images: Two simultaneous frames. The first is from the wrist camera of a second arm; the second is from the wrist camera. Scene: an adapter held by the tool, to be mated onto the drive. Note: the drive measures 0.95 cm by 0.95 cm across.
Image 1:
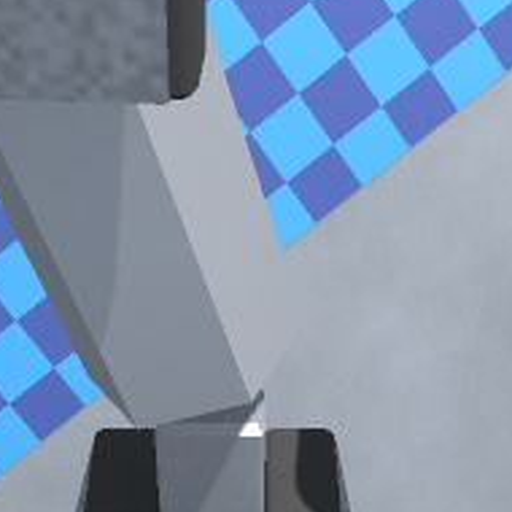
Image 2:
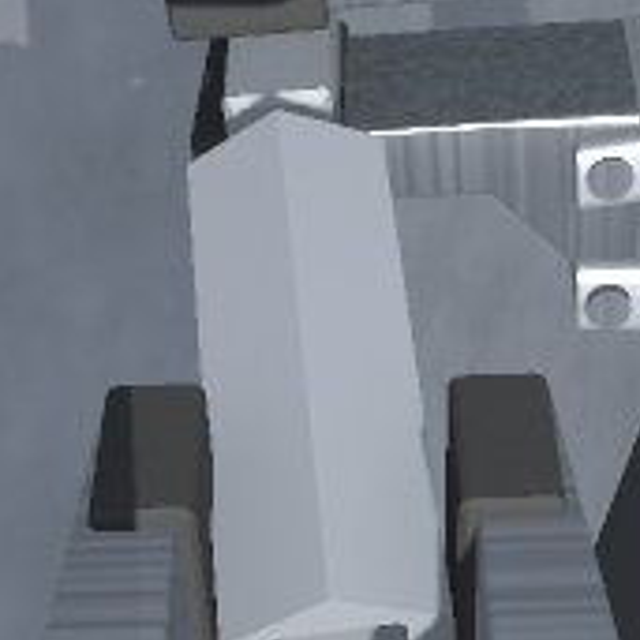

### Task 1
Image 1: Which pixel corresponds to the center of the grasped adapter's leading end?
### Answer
[195, 352]
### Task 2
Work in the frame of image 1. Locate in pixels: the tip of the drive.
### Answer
[210, 394]
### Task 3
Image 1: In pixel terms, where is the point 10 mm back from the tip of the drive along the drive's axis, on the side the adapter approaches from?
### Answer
[208, 297]
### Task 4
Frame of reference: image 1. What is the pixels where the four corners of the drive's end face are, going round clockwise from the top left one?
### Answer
[166, 367], [256, 367], [256, 423], [162, 423]
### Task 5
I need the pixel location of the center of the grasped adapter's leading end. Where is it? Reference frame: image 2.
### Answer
[291, 187]
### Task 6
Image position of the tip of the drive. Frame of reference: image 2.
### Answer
[282, 146]
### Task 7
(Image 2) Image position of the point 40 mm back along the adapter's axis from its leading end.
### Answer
[334, 586]
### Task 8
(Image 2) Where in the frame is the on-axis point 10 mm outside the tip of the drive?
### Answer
[280, 206]
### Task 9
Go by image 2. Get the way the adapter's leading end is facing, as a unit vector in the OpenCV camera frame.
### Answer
[-0.10, -0.85, 0.51]
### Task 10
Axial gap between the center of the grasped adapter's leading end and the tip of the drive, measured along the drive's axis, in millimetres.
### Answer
5.0 mm
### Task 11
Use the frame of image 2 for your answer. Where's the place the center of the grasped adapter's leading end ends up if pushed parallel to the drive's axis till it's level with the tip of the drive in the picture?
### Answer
[292, 157]
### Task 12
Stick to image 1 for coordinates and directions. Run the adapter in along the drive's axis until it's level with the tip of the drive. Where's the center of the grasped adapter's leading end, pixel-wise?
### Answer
[196, 399]
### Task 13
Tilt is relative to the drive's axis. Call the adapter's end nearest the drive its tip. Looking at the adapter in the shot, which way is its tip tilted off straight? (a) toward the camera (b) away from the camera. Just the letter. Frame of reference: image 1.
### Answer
b
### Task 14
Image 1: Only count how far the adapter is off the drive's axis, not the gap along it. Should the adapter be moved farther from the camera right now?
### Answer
Yes
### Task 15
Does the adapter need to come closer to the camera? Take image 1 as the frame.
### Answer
No.
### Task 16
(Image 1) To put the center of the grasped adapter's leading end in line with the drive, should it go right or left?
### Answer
Right
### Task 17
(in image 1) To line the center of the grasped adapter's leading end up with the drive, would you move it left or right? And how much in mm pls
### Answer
Right, 1.2 mm
